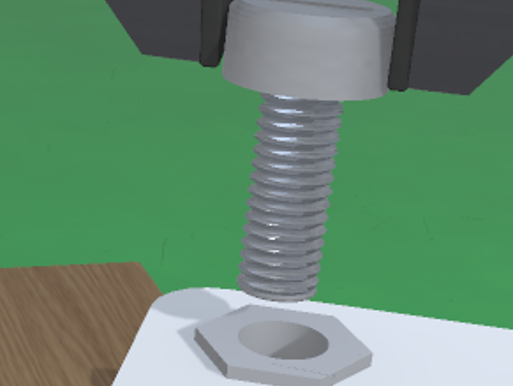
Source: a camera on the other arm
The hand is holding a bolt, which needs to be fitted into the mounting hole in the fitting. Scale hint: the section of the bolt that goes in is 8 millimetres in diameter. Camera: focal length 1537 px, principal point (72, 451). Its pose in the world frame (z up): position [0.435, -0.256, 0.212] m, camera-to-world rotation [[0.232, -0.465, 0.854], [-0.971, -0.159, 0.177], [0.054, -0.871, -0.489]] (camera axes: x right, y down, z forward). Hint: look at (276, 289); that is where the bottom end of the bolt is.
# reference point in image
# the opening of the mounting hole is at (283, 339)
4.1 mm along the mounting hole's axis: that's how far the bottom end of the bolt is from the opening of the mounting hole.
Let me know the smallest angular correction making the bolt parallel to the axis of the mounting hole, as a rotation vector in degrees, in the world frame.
[0, -4, 0]
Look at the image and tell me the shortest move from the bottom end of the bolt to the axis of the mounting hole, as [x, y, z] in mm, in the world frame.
[-2.3, -1.5, 0.0]
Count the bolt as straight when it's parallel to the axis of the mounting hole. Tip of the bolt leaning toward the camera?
Yes
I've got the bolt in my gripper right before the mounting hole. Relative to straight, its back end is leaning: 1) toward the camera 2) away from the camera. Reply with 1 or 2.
2
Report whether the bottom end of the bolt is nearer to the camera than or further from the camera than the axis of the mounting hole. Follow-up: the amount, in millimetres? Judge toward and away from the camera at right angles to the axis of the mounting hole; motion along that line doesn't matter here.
further, 2 mm
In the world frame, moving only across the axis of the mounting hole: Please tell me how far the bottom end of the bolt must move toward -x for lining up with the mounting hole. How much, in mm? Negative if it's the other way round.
2
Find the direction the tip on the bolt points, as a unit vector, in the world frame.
[-0.07, 0.00, -1.00]
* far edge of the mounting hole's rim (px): (285, 321)
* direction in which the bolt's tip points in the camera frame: [-0.07, 0.90, 0.43]
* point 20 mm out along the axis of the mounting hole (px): (309, 139)
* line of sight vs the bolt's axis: 71°
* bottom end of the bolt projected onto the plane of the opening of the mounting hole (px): (271, 328)
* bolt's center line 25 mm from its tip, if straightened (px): (309, 30)
